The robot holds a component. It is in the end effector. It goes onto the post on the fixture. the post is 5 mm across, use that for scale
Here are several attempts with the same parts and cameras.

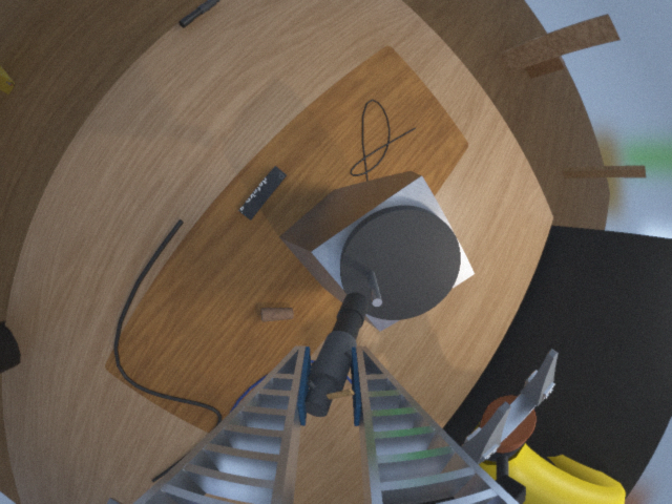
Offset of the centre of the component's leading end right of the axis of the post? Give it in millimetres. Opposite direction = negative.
-10
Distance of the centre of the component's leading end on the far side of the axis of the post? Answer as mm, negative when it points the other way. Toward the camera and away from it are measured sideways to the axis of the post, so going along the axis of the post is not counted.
-3
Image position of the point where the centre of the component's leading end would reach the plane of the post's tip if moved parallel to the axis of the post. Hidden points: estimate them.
(356, 300)

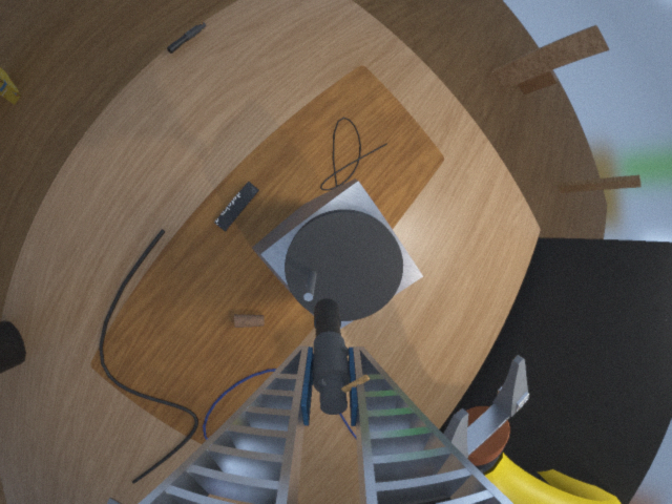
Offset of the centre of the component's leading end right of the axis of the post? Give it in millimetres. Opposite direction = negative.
10
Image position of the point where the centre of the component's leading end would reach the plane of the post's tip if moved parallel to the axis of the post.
(327, 298)

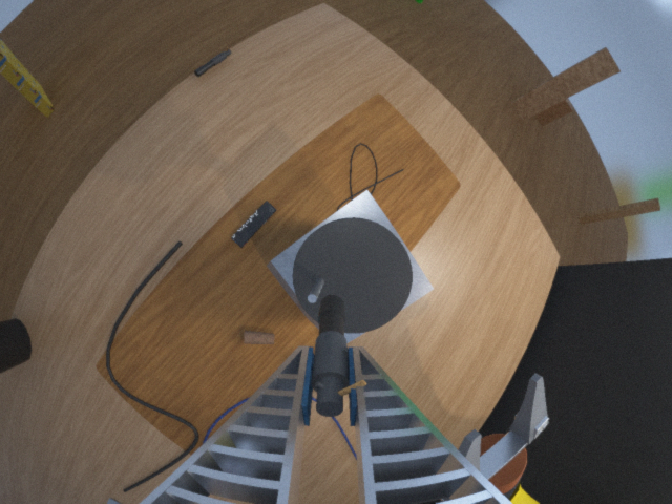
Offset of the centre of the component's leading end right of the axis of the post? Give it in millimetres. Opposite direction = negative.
11
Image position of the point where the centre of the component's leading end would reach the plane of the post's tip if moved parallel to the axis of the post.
(333, 299)

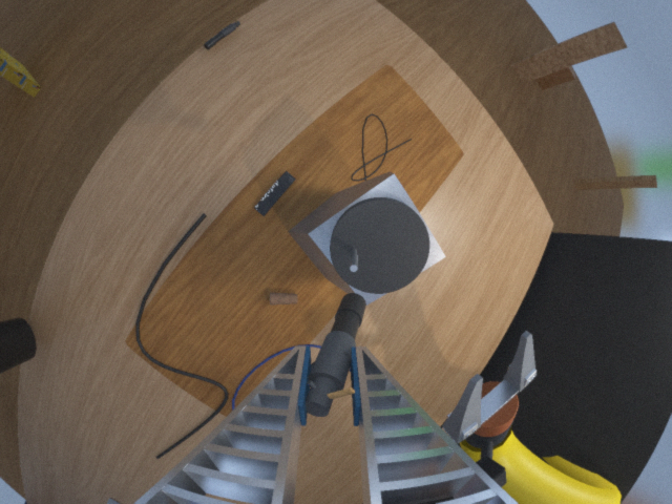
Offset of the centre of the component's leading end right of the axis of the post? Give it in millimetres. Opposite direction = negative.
0
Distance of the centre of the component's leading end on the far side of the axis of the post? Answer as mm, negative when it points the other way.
-2
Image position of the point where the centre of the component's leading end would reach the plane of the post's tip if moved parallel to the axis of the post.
(354, 265)

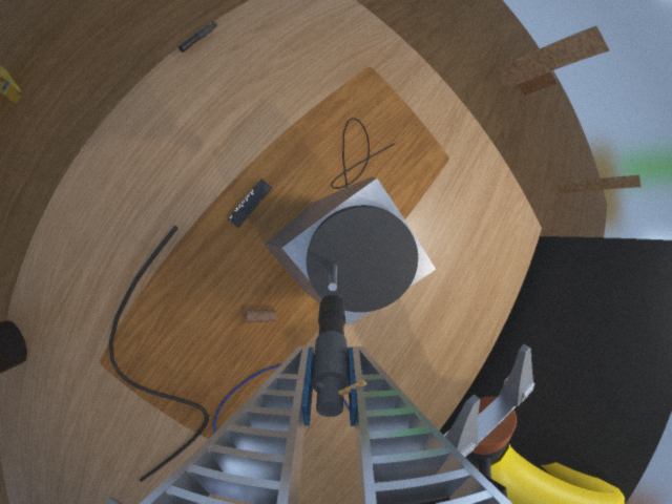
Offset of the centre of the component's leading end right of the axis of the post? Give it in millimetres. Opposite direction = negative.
0
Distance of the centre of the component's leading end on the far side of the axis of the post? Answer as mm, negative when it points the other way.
0
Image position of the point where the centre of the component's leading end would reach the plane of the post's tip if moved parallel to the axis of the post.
(332, 287)

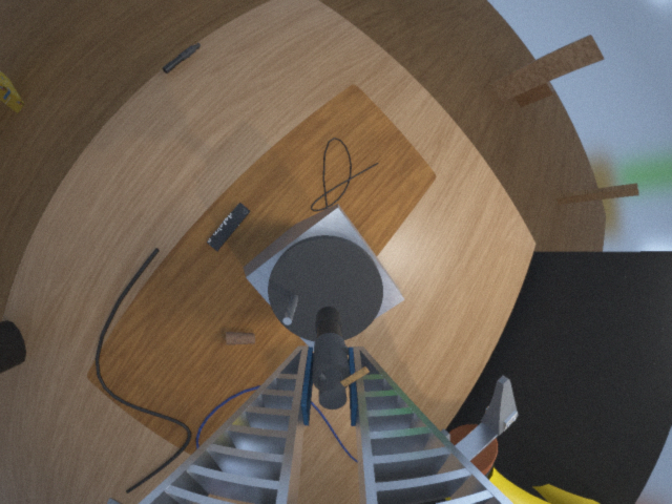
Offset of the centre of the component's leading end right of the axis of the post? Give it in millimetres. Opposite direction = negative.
21
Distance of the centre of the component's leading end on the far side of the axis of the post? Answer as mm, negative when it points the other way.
-13
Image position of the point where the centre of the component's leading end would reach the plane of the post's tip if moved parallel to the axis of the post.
(328, 308)

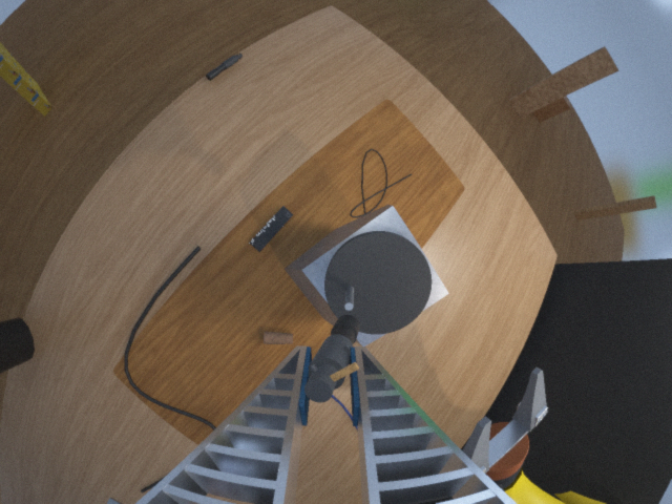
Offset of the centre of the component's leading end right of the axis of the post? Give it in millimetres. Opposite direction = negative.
0
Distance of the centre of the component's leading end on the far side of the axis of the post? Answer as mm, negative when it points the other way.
0
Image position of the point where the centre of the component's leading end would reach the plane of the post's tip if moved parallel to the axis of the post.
(349, 306)

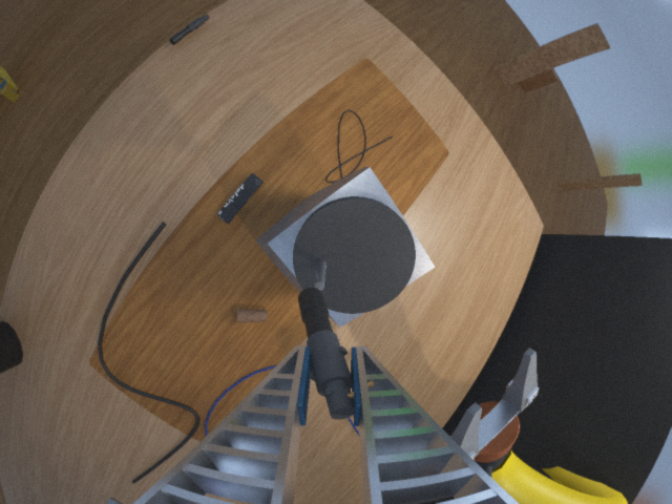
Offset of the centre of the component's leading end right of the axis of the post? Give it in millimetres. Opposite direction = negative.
-4
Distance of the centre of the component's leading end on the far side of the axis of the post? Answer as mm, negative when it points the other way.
2
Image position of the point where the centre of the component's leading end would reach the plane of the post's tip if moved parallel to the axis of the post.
(311, 289)
